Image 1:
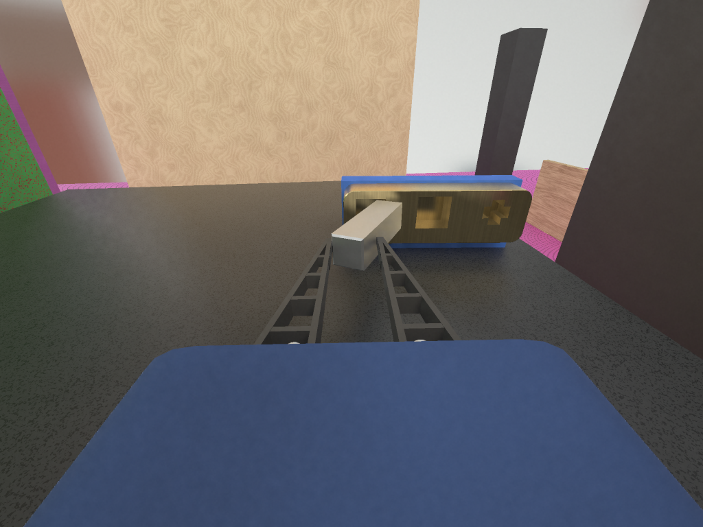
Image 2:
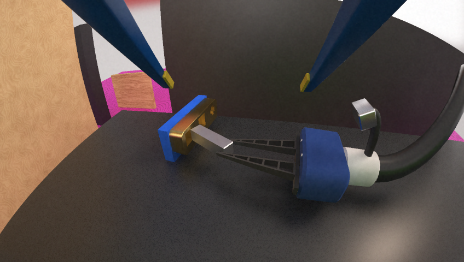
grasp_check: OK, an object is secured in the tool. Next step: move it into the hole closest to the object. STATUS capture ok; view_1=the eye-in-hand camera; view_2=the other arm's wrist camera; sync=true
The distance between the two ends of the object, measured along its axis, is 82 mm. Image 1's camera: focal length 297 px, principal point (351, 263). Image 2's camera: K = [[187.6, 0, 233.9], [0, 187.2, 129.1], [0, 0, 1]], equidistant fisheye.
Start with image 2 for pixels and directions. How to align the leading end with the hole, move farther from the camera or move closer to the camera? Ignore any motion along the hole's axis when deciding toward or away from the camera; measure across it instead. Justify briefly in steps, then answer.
Image 2: leading end at (195, 131), hole at (189, 136)
Image 1: leading end at (389, 213), hole at (370, 213)
Let g be the gap along the axis, d the offset away from image 2's camera, and s the offset downward in image 2
s ≈ -10.1 mm
In image 2 it looks 9.2 mm out along the axis: 0.89 g + 0.46 d + 0.01 s = 9.2
In image 1 it looks 15.5 mm across the axis (right is positive): 0.68 d - 0.74 s = 15.5
Solving: g = 4.4 mm, d = 11.8 mm
Final answer: Closer
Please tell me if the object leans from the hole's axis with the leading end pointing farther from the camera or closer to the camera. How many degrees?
Farther, 21 degrees
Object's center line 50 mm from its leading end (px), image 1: (366, 234)
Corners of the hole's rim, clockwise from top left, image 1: (356, 199), (385, 198), (384, 226), (356, 227)
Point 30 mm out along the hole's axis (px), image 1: (372, 226)
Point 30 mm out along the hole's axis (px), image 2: (205, 139)
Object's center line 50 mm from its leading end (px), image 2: (214, 142)
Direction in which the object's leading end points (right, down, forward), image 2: [-0.75, -0.34, 0.57]
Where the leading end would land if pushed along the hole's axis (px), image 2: (193, 131)
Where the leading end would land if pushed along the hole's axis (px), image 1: (388, 212)
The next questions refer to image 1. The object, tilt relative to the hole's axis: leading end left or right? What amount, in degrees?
Right, 24 degrees
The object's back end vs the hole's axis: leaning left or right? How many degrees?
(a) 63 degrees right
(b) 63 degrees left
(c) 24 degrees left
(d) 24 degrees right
c
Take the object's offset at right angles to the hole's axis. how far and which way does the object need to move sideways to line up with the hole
15.2 mm left
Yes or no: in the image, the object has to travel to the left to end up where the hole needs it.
Yes
